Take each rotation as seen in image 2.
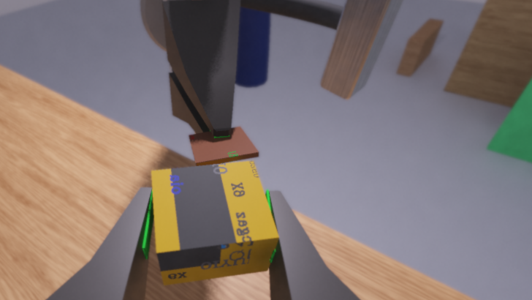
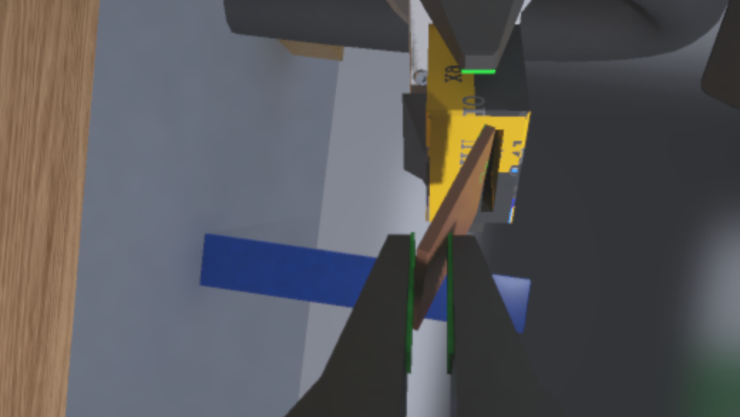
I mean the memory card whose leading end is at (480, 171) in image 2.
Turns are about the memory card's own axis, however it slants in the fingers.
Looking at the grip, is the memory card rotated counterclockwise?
No
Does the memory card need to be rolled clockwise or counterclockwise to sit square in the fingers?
Counterclockwise
